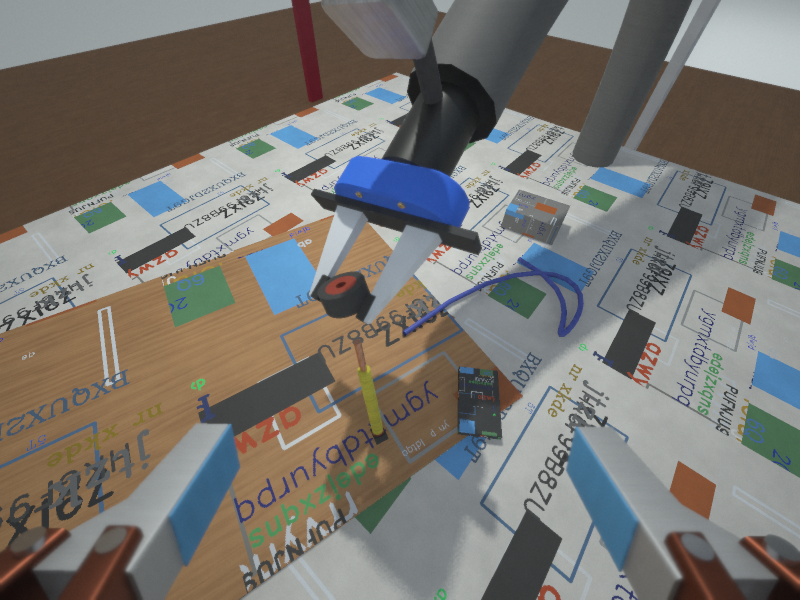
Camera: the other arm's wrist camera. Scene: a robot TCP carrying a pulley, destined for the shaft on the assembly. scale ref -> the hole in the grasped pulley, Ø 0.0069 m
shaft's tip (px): (357,341)
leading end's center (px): (349,304)
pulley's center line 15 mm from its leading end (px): (341,285)
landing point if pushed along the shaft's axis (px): (356,338)
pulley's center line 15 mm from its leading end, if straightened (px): (344,286)
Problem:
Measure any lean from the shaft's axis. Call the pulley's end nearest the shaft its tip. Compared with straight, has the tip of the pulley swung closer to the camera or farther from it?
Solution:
closer
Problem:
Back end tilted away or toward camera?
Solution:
away
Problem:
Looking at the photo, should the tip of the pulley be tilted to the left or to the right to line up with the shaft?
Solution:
To the left.
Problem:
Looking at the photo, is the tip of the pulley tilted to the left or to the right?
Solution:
To the right.
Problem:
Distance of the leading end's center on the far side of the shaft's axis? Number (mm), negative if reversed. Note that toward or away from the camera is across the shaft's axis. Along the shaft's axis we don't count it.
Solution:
3.7
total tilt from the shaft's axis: 12°
